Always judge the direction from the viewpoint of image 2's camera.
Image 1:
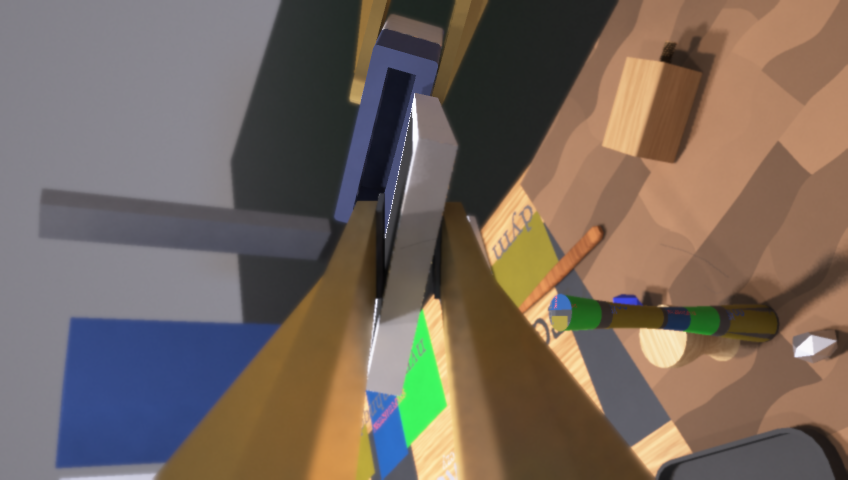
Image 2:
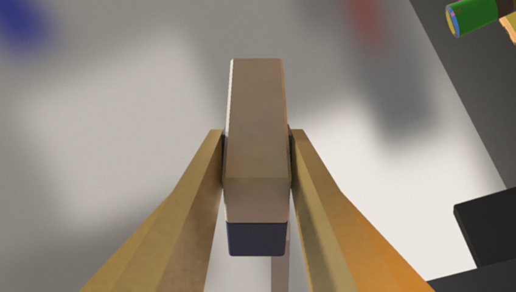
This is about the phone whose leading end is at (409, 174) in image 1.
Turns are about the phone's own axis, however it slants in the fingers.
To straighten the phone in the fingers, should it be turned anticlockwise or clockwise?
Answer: Clockwise
